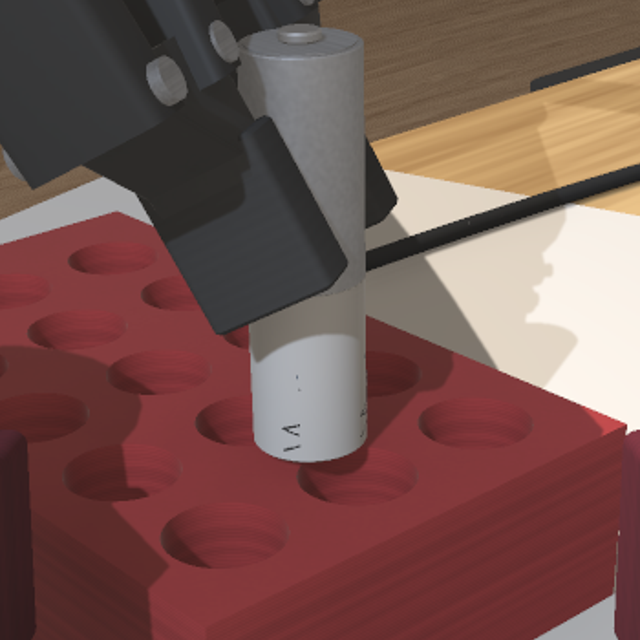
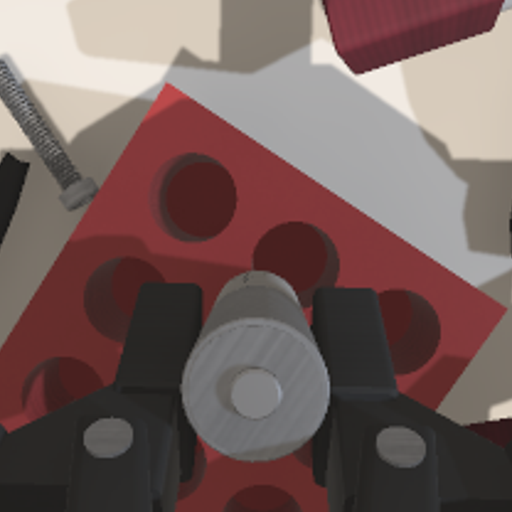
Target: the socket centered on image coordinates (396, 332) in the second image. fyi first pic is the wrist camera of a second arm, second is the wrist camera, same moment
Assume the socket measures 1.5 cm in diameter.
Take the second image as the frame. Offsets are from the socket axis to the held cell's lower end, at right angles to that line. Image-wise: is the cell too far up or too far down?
Too far up
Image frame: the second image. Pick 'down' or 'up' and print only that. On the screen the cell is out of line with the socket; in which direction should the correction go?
down
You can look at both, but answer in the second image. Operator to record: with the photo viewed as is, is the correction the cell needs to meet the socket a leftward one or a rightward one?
Rightward
